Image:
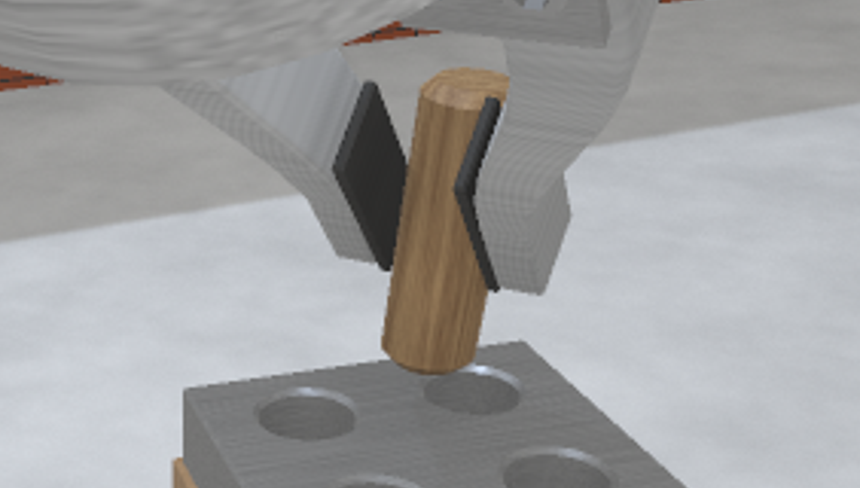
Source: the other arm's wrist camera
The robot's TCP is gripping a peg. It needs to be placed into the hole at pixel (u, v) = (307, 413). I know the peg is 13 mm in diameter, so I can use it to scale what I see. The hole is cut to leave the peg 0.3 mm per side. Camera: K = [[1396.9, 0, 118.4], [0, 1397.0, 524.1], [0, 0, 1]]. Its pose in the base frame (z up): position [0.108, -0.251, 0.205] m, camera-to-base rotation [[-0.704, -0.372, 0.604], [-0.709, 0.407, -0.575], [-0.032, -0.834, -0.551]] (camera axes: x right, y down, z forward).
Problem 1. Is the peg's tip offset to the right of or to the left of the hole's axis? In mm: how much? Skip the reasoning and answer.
15.6 mm right
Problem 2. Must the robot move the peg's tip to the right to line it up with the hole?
No
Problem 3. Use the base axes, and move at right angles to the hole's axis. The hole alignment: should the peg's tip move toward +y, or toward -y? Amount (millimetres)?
14.3 mm +y
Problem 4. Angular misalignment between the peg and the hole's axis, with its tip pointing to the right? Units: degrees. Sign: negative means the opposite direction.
-3.8
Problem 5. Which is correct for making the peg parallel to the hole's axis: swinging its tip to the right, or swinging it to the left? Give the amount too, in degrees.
3.8 deg right
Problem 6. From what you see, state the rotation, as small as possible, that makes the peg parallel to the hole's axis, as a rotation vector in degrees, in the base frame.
[-1, 4, 0]
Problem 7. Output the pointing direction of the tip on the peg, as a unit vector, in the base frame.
[0.06, 0.02, -1.00]
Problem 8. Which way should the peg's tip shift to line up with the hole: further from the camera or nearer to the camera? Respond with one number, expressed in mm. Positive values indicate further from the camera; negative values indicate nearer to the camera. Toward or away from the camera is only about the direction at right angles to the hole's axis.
-6.5
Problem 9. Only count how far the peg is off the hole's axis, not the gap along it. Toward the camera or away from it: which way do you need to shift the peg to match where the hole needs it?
Toward
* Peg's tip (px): [426, 359]
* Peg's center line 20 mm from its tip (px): [450, 223]
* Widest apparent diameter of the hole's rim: 97 px
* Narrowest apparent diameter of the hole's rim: 47 px
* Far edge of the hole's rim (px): [310, 390]
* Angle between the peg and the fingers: 43.7 deg
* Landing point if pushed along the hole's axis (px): [422, 397]
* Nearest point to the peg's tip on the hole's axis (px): [309, 374]
